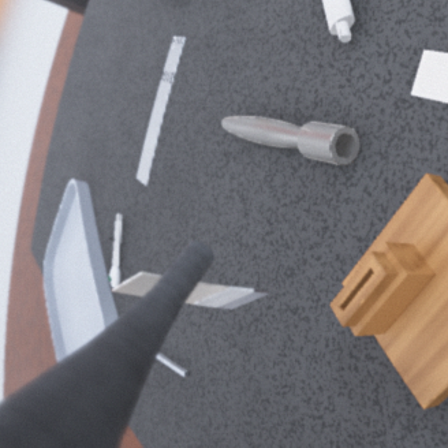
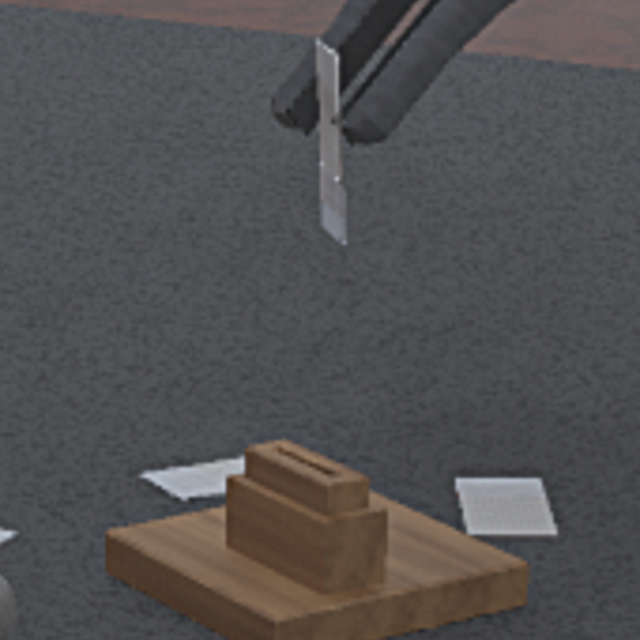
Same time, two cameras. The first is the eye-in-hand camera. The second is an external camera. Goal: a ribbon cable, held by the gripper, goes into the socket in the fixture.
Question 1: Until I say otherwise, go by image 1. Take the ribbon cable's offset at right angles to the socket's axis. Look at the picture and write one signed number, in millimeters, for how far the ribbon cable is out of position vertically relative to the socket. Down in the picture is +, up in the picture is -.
+3.1 mm
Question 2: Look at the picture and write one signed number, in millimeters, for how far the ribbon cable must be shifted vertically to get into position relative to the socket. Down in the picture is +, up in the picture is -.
-3.1 mm
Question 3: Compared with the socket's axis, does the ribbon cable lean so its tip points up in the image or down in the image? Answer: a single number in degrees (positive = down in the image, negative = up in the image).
3
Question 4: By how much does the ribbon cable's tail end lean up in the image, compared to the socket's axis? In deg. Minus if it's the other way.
3
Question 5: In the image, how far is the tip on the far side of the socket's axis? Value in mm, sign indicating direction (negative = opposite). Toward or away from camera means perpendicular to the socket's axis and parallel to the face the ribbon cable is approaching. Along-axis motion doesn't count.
-3.5
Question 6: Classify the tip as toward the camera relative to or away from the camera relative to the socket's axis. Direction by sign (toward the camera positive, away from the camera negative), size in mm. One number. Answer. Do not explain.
3.5
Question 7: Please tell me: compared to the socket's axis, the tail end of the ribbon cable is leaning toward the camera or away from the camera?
toward
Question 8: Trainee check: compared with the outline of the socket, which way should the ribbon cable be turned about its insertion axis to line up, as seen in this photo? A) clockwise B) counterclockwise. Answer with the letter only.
B
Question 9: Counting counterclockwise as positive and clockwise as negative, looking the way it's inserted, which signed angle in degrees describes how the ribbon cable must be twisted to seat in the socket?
24°
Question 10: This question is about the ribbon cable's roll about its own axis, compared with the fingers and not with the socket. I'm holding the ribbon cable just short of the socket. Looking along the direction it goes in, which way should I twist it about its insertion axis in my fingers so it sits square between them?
Counterclockwise
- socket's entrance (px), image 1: (355, 290)
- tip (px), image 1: (249, 300)
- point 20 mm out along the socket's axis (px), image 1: (293, 288)
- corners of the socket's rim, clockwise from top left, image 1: (369, 267), (373, 272), (342, 311), (338, 306)
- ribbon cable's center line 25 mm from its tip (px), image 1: (143, 285)
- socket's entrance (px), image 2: (306, 461)
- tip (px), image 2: (333, 235)
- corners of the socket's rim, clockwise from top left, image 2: (271, 448), (281, 446), (342, 474), (332, 476)
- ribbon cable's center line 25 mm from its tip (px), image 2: (327, 72)
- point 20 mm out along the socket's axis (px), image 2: (309, 334)
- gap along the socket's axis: 34.6 mm
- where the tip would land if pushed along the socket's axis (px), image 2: (328, 454)
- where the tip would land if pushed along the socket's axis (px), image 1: (365, 302)
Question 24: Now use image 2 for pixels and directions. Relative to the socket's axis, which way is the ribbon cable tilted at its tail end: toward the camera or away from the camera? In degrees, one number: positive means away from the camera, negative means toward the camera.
2
